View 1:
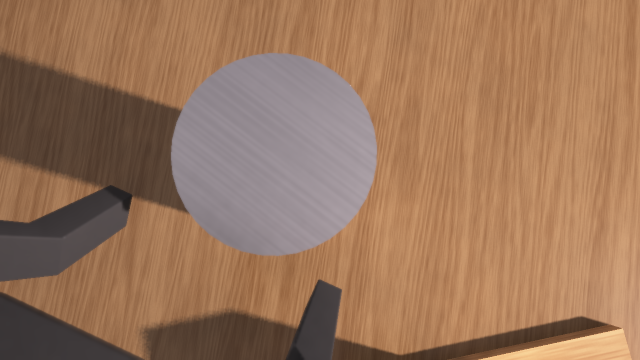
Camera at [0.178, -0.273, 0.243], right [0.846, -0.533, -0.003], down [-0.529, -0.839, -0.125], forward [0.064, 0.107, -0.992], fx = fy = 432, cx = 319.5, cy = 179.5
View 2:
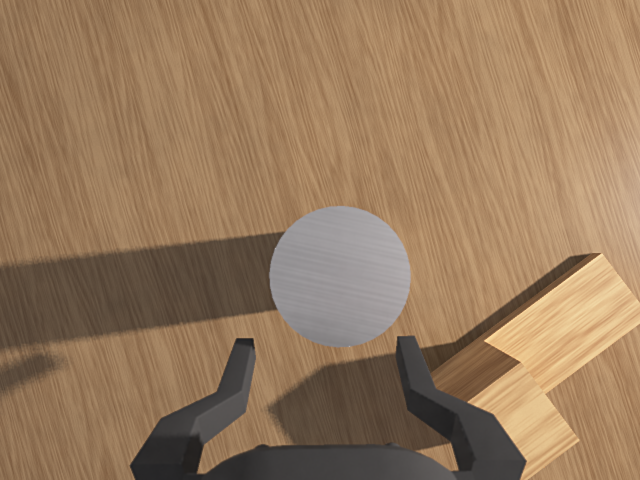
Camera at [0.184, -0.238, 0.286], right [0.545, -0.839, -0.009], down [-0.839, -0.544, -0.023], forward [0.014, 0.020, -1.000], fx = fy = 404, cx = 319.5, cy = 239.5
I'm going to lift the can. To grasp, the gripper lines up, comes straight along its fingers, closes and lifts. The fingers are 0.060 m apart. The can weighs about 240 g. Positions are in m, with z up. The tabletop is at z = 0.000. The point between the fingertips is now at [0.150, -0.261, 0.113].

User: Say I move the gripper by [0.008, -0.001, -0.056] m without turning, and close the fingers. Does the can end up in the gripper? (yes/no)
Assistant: no

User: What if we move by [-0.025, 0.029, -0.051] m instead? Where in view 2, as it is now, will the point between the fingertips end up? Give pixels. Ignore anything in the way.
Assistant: [256, 335]

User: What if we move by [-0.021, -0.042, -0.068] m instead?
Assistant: [365, 388]
